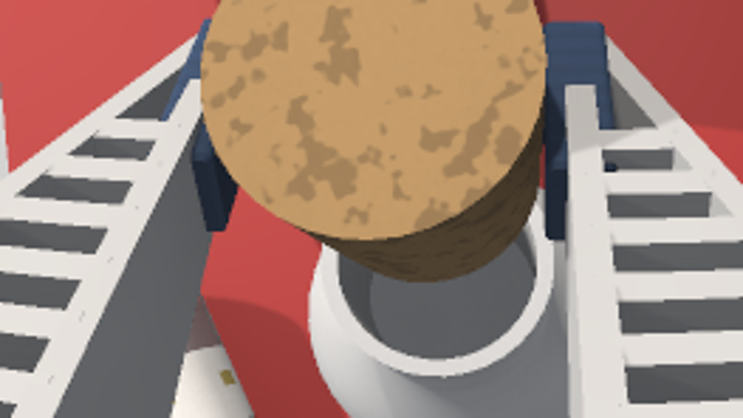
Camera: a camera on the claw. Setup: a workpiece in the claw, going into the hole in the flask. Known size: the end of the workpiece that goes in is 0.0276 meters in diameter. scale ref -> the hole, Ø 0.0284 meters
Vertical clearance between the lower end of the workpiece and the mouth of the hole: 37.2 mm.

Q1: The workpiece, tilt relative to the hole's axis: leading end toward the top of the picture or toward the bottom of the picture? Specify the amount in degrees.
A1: up, 1 degree

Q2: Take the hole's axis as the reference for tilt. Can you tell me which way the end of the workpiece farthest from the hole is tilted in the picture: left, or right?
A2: Left

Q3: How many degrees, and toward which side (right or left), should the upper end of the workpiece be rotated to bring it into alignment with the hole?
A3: 3° to the right

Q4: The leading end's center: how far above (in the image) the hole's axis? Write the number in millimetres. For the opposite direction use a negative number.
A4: 4.1

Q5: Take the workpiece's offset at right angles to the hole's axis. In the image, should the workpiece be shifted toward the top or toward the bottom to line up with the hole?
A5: Toward the bottom
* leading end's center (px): (424, 169)
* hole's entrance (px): (436, 261)
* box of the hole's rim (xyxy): [337, 165, 537, 359]
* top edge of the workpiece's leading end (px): (428, 60)
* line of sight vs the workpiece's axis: 16 degrees
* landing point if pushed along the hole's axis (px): (447, 233)
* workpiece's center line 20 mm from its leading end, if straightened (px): (406, 116)
